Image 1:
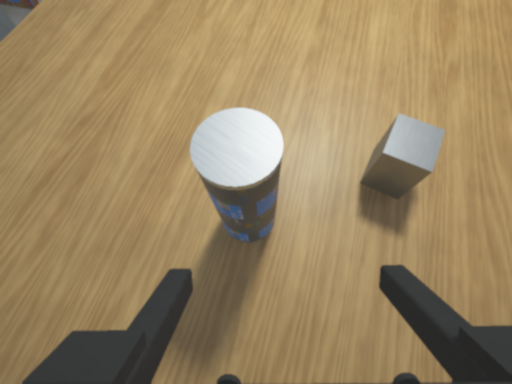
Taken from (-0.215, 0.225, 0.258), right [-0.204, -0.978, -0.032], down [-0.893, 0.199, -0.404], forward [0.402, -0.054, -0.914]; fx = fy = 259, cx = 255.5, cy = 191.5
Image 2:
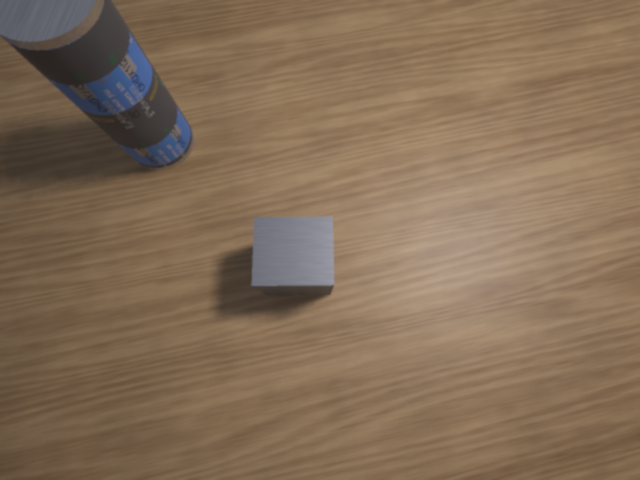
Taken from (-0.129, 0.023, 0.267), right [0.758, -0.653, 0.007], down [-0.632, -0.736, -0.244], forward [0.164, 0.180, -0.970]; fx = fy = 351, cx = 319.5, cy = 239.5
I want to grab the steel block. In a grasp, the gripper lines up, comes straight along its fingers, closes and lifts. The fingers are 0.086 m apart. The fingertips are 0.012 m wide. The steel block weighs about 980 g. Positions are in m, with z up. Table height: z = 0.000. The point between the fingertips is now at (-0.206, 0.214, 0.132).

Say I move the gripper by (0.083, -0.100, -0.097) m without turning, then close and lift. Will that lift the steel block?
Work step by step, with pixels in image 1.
Open fingertips: (313, 177) and (403, 175)
Their height above the table: 0.035 m
Way in: a finger hits the steel block at (432, 172).
Answer: No.
